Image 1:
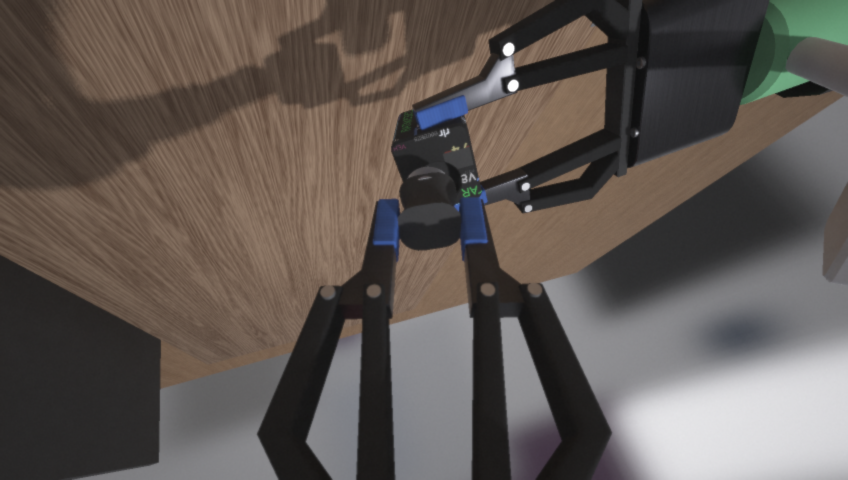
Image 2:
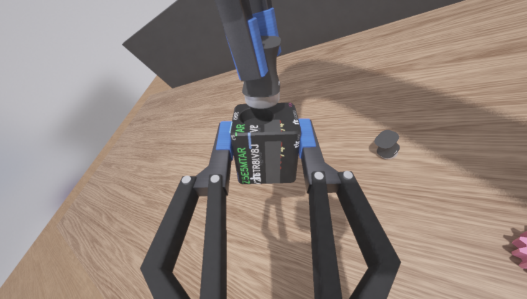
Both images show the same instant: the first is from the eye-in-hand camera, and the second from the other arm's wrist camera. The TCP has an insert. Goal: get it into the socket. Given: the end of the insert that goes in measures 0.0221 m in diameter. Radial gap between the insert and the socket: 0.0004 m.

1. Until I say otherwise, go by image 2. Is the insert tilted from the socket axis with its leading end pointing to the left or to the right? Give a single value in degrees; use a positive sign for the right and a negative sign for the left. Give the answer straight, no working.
1

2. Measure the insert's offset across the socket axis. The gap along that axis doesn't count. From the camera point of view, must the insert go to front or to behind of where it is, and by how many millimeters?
To front, 4.5 mm

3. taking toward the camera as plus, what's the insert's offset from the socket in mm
-4.5 mm

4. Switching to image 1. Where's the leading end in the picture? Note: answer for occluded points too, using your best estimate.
(427, 186)

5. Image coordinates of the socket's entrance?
(438, 183)

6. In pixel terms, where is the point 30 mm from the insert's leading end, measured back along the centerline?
(429, 222)

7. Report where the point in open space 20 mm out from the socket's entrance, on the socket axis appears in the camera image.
(439, 203)

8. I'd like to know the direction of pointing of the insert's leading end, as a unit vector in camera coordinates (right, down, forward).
[-0.01, -0.62, 0.78]

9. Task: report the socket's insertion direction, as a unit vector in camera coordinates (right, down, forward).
[0.01, -0.62, 0.78]

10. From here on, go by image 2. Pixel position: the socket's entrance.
(256, 115)

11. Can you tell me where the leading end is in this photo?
(262, 100)

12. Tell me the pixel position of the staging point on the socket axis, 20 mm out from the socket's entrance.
(254, 85)

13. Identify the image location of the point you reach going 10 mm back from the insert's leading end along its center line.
(261, 85)

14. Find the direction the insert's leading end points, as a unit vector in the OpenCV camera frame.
[0.04, 0.75, 0.66]

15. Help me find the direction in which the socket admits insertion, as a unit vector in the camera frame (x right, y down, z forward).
[0.03, 0.76, 0.64]

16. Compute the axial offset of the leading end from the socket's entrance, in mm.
8.2 mm

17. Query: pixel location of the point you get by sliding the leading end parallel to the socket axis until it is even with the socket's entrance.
(262, 111)

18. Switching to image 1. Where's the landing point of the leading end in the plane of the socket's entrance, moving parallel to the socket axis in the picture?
(427, 178)

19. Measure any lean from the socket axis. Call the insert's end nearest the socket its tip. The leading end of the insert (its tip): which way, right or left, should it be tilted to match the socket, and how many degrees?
Right, 2°

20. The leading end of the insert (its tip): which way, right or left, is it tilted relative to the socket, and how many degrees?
Left, 2°
